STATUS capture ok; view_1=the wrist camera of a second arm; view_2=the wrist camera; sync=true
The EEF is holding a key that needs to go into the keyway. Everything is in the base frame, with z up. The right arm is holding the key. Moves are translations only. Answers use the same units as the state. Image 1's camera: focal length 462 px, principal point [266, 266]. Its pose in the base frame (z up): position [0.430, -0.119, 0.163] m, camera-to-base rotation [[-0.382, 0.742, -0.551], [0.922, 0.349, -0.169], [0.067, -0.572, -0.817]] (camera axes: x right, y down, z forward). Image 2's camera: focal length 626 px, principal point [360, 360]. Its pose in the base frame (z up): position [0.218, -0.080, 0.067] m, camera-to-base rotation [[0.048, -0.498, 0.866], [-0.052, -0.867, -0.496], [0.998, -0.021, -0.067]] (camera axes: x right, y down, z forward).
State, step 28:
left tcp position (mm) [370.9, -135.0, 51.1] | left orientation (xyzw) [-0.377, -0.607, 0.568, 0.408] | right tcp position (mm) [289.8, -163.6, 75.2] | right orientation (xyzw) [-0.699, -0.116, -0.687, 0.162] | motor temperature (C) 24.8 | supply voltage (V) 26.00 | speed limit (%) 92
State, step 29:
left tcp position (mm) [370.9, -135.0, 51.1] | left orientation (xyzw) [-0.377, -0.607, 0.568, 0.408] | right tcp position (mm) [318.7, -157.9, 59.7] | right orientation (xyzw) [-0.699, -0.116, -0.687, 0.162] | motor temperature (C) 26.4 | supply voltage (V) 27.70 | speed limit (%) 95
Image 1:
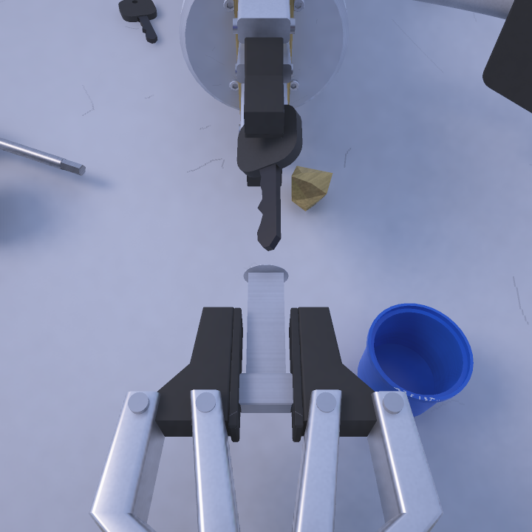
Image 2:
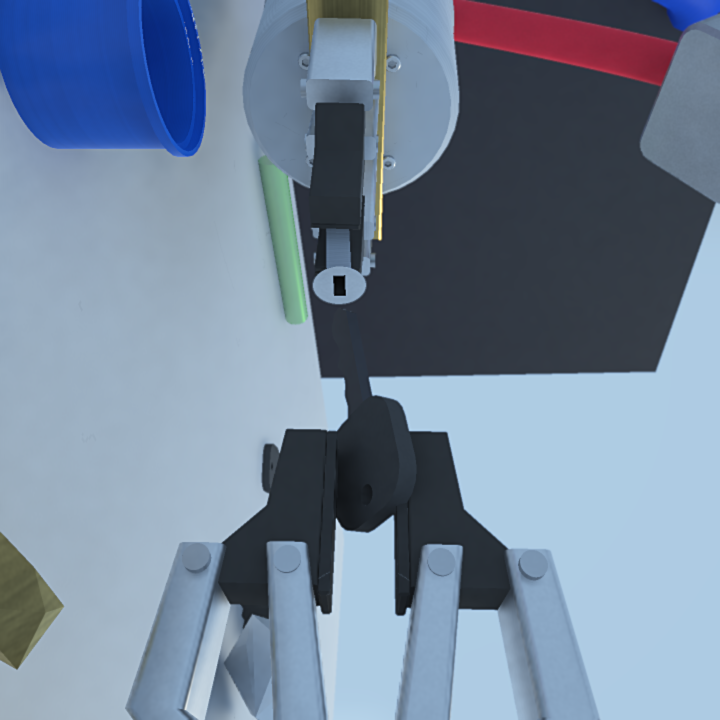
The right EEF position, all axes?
[318.7, -157.9, 59.7]
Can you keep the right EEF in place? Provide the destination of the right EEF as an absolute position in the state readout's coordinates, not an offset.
[318.7, -157.9, 59.7]
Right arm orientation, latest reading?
[-0.699, -0.116, -0.687, 0.162]
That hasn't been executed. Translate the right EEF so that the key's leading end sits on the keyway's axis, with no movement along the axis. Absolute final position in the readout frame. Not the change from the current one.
[319.0, -158.6, 59.3]
